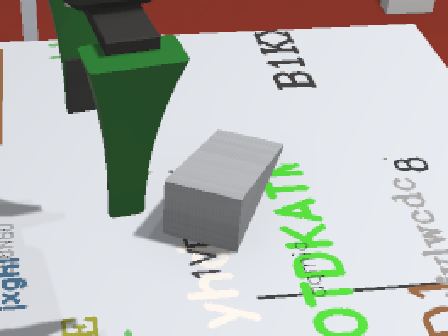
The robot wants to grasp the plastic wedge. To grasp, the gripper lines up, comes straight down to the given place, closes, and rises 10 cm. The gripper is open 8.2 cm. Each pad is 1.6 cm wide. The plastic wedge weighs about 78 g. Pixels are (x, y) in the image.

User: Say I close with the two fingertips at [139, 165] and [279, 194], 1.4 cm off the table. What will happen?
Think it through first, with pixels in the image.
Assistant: Way in: clear.
The fingers overlap it by 1.3 cm from their tips.
Width at the pads: 4.2 cm
Once gripped, the pads press on it head-on.
Weight: about 78 g
Center of mass: [220, 185], 0.1 cm horizontally from the middle of where it's gripped
The pads can hold that.
Answer: It's held firmly, and lifts cleanly.
